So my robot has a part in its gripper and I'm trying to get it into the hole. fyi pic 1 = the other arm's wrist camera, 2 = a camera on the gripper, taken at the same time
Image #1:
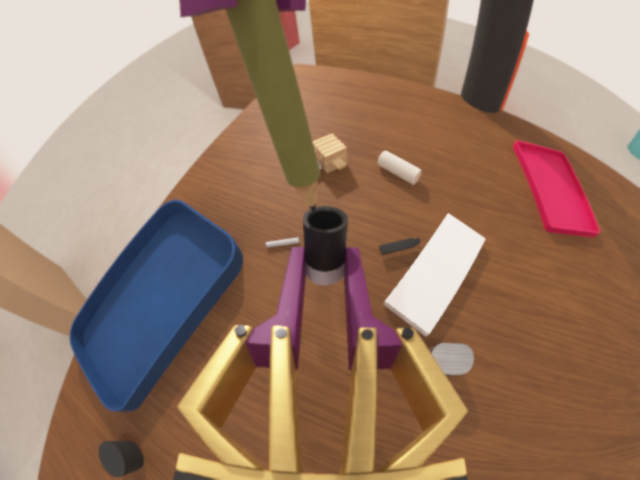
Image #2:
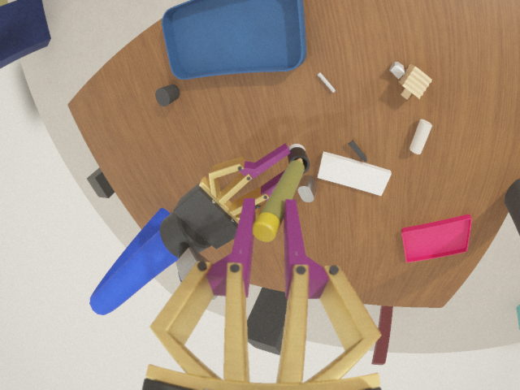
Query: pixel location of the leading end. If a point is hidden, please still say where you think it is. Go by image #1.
[314, 211]

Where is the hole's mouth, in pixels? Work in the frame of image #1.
[325, 218]

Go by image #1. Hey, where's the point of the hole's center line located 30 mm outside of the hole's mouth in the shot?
[325, 159]

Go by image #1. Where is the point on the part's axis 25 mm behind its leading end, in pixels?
[302, 171]

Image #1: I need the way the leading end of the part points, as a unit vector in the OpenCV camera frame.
[0.19, 0.58, 0.79]

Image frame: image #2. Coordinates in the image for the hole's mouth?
[299, 165]

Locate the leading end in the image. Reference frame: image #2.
[301, 158]

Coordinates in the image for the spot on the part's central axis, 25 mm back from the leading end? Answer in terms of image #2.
[296, 168]

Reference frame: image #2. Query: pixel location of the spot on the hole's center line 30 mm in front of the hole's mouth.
[303, 179]

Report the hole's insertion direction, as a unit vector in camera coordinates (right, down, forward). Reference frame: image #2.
[0.05, -0.54, 0.84]

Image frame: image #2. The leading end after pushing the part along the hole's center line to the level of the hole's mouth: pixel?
[301, 158]

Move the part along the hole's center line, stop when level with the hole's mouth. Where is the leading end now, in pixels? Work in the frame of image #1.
[314, 211]

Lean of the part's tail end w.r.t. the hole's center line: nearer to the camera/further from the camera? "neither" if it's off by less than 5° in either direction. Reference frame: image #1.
nearer

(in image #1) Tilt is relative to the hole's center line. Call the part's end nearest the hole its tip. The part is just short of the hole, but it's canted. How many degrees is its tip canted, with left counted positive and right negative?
-10°

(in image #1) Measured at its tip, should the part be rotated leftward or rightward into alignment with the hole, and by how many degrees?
Leftward, 10°

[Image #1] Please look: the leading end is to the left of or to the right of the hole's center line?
left

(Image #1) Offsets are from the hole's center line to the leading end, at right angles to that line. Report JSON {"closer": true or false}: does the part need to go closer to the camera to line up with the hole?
{"closer": true}

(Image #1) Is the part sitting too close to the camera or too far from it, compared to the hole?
Too far
